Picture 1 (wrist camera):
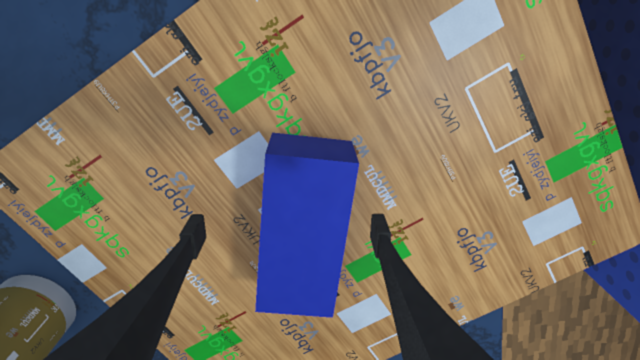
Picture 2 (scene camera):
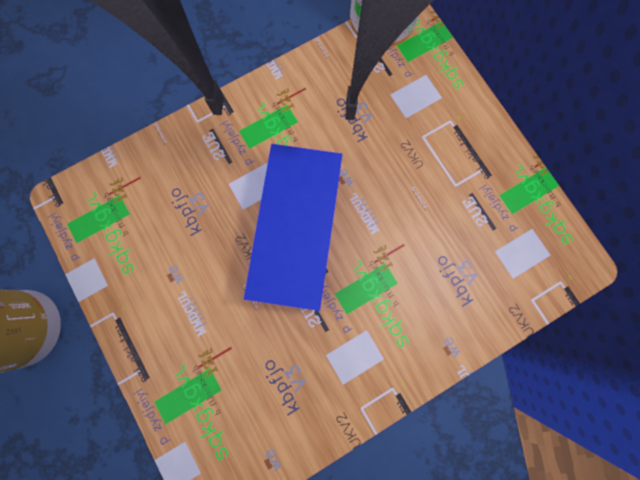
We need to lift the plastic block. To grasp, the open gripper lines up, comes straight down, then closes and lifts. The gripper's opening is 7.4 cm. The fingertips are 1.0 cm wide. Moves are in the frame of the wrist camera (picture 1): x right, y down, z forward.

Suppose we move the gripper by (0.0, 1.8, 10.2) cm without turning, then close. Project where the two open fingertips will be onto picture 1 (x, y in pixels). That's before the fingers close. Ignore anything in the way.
(249, 233) and (352, 233)

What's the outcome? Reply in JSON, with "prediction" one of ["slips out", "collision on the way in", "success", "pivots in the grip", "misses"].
{"prediction": "success"}
